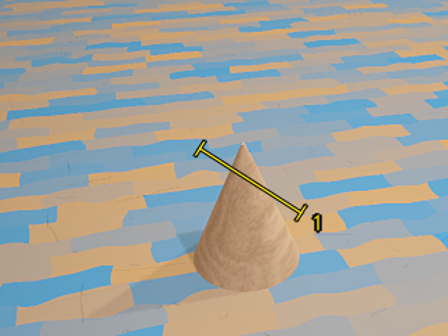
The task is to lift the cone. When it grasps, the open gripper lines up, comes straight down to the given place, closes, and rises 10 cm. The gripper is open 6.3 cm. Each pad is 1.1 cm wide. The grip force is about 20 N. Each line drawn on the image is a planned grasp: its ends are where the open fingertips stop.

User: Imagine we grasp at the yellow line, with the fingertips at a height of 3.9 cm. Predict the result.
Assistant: It's held firmly, and lifts cleanly.
